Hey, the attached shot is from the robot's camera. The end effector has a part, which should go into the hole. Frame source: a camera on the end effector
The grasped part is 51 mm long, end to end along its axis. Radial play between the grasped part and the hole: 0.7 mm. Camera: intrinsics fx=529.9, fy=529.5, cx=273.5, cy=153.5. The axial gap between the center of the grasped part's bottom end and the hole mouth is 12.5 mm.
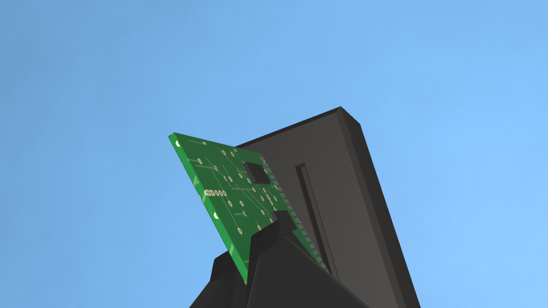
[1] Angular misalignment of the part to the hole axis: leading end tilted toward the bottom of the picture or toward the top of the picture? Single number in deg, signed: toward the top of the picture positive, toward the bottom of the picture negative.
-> 4

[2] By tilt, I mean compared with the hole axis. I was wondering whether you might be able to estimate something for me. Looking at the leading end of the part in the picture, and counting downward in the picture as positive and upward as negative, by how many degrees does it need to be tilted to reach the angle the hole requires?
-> +4°

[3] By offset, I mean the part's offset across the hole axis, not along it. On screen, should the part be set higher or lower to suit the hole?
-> lower

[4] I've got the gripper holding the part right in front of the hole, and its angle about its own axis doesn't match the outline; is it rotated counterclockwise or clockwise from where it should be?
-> It's rotated 13° counterclockwise from where it should be.

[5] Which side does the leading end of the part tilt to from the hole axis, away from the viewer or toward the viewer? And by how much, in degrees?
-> 1° away

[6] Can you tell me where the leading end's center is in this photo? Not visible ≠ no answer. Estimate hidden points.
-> (315, 253)

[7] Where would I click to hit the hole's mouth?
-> (329, 268)

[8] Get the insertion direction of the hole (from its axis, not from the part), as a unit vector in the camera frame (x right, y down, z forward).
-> [0.35, 0.14, 0.92]

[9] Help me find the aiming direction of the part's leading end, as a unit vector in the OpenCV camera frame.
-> [0.32, 0.08, 0.94]

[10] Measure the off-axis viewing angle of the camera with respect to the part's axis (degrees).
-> 15

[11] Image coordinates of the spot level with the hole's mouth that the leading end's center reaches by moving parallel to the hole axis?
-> (327, 251)
